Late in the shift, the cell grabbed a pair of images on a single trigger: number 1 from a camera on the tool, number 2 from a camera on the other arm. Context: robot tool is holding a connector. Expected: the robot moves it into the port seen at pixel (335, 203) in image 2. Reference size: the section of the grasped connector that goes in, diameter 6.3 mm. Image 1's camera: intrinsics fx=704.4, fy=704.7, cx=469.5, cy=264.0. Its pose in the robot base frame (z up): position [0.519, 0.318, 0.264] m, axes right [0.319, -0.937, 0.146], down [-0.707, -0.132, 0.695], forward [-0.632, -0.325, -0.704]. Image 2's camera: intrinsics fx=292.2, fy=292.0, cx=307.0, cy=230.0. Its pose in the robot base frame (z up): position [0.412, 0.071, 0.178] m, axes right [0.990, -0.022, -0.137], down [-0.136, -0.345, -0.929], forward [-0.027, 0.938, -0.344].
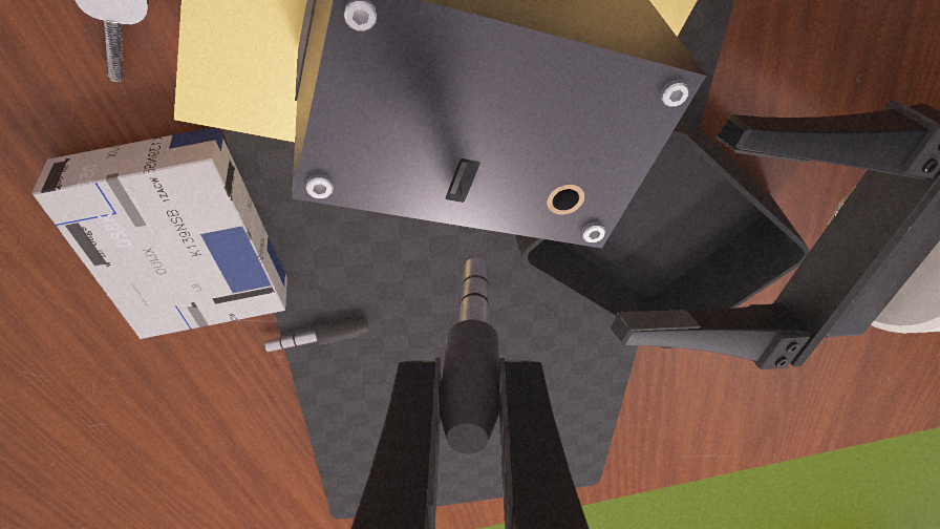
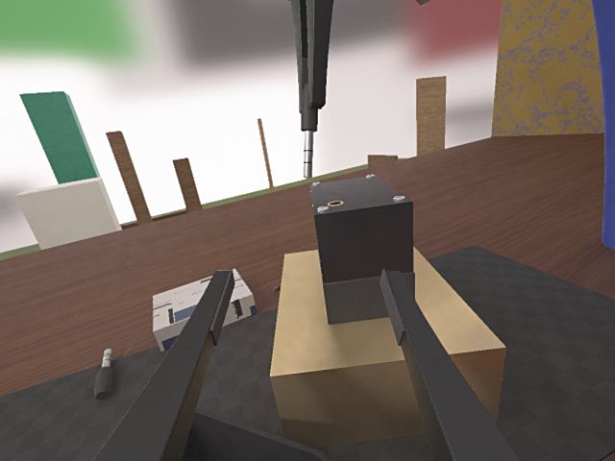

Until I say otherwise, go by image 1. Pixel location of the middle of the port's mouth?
(565, 199)

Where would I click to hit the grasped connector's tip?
(476, 266)

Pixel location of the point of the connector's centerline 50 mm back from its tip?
(469, 408)

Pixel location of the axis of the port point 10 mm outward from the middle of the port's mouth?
(575, 225)

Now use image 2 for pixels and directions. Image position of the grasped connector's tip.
(307, 178)

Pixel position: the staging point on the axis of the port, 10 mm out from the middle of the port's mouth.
(333, 187)

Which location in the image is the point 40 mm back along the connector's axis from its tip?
(309, 114)

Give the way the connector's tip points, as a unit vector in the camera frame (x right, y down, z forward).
[-0.03, 0.99, 0.10]

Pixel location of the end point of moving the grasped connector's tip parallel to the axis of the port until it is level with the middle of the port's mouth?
(310, 198)

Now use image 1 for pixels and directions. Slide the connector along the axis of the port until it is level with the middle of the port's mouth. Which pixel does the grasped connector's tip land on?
(468, 229)

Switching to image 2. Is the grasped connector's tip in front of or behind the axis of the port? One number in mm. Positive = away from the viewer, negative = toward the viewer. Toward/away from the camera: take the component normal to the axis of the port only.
20.7

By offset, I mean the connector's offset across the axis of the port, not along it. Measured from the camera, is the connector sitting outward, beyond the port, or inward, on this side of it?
Outward

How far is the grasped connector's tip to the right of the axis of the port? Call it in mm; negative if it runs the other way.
-15.3

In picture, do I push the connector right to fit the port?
Yes

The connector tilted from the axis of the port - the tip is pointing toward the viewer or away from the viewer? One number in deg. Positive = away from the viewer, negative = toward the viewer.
-15

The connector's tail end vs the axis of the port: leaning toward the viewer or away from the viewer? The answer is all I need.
Away

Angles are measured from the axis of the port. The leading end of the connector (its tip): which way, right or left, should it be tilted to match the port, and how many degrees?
Right, 9°

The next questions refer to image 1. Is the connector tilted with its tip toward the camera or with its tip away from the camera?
It's tilted 16° with its tip away from the camera.

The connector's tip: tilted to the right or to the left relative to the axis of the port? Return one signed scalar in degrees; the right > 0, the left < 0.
6

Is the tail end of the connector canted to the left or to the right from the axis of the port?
Left
